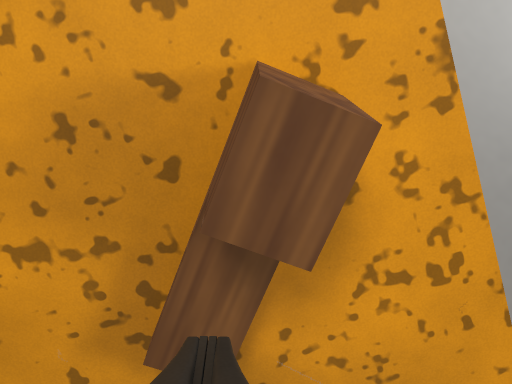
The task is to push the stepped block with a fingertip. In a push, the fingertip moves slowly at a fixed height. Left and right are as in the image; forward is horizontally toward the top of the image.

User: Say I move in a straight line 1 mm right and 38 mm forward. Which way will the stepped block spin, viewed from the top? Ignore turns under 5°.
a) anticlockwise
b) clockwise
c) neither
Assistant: b

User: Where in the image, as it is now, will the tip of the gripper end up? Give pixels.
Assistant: [209, 210]

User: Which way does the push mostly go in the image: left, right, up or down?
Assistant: up
